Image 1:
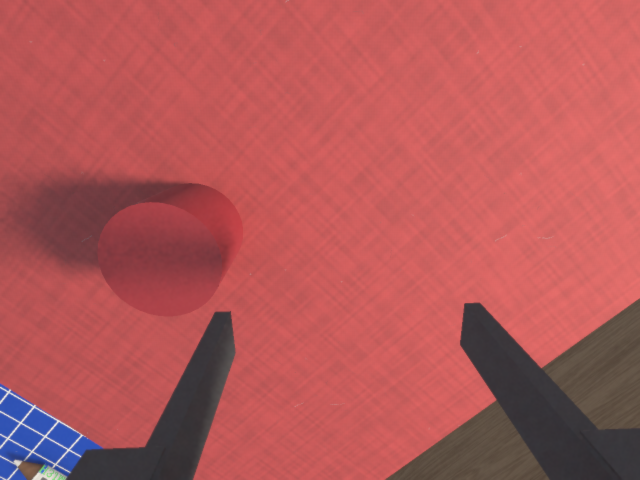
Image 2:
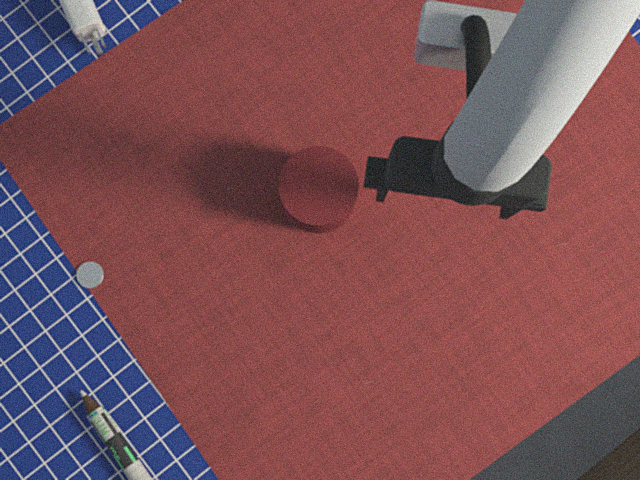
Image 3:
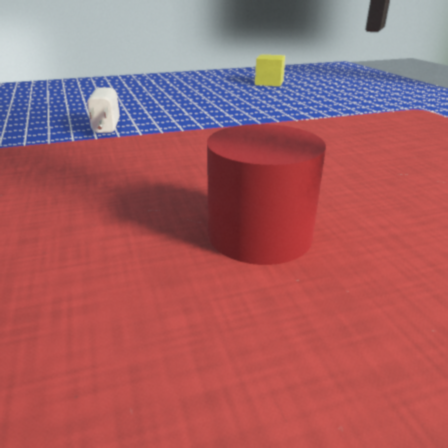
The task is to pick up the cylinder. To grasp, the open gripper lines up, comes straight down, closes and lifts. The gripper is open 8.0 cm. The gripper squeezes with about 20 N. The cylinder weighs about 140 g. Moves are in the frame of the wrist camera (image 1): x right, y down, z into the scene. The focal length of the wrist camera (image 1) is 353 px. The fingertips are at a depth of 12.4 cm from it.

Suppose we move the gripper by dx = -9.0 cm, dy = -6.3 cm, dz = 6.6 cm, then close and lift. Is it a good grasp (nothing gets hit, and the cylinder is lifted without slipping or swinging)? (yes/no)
no

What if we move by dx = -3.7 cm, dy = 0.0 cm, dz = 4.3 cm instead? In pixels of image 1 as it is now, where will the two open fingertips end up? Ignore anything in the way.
(178, 307) and (347, 301)

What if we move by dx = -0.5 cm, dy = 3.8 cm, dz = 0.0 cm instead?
(220, 440) and (448, 431)

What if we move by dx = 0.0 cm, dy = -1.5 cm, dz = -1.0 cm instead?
(226, 292) and (472, 283)

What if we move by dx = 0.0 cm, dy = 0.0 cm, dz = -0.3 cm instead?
(231, 333) and (465, 325)

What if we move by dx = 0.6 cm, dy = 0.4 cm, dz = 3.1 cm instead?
(265, 321) and (447, 315)

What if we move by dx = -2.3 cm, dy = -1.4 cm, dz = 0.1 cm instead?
(170, 290) and (396, 282)

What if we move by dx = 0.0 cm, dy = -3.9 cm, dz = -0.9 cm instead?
(227, 219) and (471, 211)
